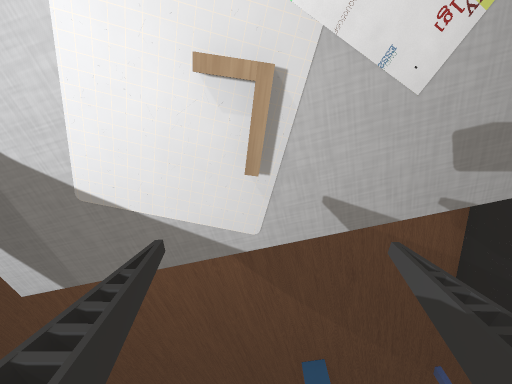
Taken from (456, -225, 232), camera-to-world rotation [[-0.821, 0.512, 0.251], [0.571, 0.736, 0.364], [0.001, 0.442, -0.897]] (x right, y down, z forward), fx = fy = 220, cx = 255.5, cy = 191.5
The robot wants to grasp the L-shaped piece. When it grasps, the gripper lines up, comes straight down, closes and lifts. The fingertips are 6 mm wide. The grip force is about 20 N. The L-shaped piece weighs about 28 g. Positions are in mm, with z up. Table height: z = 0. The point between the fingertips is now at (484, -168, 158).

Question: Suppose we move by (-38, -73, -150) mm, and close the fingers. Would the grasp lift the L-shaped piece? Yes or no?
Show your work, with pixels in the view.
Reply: Open fingertips: (198, 58) and (308, 60)
Their height above the table: 7 mm
Way in: a finger hits the L-shaped piece at (194, 52).
Answer: No

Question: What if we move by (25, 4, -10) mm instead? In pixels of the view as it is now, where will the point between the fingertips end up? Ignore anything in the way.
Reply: (238, 261)

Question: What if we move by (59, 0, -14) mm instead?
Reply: (185, 277)
